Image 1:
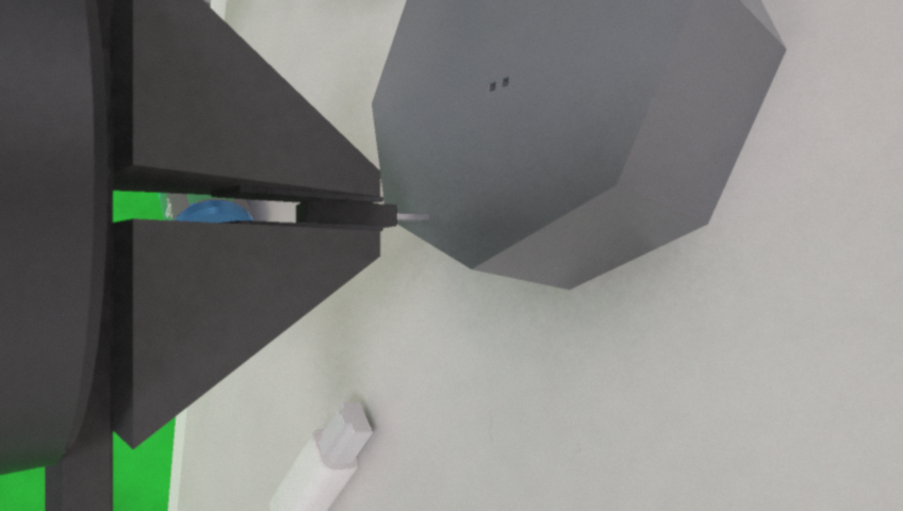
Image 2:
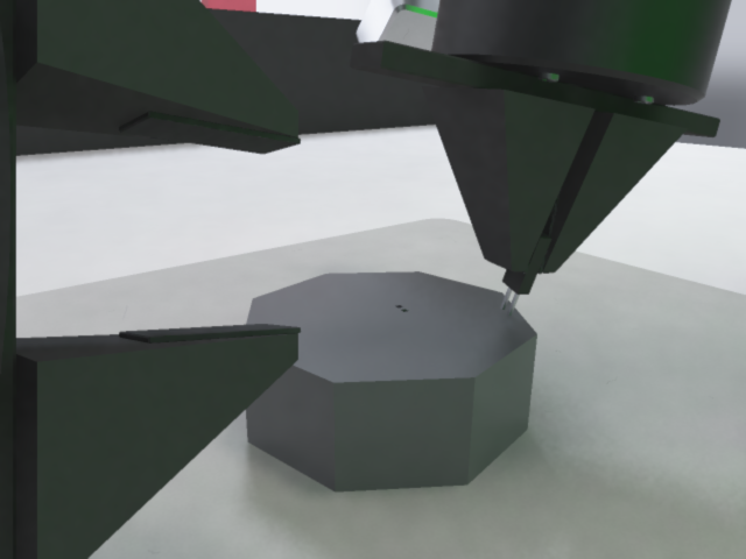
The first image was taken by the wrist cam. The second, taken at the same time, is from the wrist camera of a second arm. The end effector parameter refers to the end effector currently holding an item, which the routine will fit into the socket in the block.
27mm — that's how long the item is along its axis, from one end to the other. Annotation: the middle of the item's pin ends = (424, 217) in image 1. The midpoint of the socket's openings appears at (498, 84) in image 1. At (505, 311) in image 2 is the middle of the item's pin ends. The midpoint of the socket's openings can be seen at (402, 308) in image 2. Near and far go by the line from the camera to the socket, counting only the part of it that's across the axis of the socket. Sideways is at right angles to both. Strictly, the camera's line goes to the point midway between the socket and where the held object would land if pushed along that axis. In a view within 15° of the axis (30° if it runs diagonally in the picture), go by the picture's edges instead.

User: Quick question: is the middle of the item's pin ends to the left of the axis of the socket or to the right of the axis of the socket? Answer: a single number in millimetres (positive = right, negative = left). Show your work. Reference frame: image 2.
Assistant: Tip at (505, 311), socket at (402, 308)
Gap along the axis ≈ 0.7 mm
Pushed straight in, it lands at (505, 313)
Its miss has a component of 103.5 px right
Scale that way ≈ 3.28 px/mm
Offset = 103.5 / 3.28 = 31.6 mm
So: 31.6
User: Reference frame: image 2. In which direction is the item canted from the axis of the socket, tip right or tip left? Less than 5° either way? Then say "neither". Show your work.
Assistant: Tip at (505, 311)
10 mm back along its center line: (517, 283)
If it were straight, that would be at (508, 280)
The difference has a component of 8.6 px right
At about 3.42 px/mm, that's 8.6 / 3.42 = 2.5 mm
Its back end leans asin(2.5 / 10) = 14° that way, so its tip points left
So: left
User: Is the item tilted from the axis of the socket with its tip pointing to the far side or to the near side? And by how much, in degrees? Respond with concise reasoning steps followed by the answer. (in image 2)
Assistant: Tip at (505, 311)
10 mm back along its center line: (517, 283)
If it were straight, that would be at (508, 280)
The difference has a component of 0.8 px to the near side
At about 1.11 px/mm, that's 0.8 / 1.11 = 0.7 mm
Its back end leans asin(0.7 / 10) = 4° that way, so its tip points to the far side
So: far side, 4°
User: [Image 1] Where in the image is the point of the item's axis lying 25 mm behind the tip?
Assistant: (310, 214)
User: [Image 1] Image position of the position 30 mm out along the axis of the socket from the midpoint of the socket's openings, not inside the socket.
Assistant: (373, 21)
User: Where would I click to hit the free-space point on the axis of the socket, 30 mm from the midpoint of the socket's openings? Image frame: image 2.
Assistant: (404, 213)
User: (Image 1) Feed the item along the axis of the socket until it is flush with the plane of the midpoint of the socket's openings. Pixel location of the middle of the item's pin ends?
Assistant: (427, 218)
